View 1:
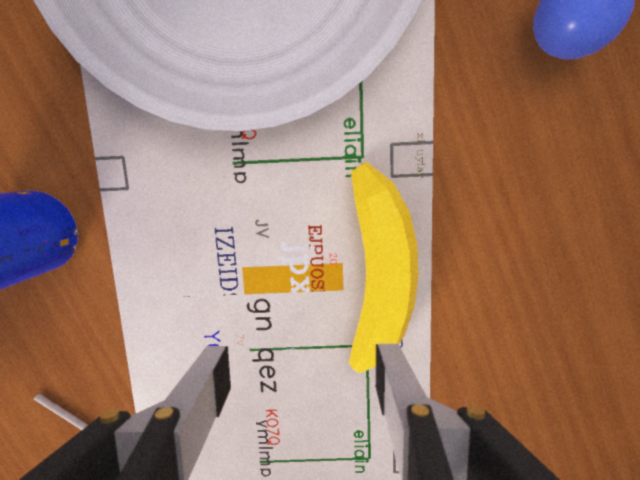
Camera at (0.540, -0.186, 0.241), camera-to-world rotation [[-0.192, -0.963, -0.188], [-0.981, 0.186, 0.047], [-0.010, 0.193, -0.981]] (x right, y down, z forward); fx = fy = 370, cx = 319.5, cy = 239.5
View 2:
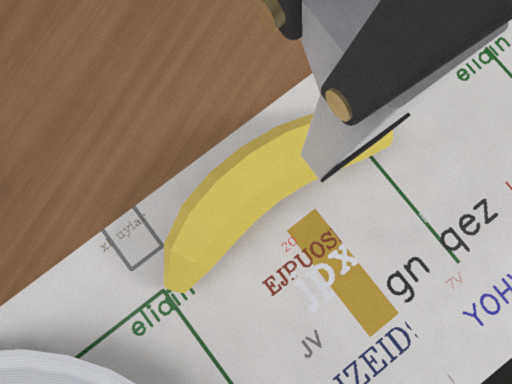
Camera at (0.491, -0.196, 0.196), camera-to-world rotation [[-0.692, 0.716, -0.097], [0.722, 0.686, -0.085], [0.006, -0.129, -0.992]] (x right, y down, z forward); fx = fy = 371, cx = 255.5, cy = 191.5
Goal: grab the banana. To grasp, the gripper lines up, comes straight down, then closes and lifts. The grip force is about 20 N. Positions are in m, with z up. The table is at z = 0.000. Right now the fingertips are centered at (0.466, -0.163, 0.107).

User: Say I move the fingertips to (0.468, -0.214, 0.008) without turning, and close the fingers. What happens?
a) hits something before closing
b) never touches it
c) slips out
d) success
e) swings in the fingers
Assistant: d
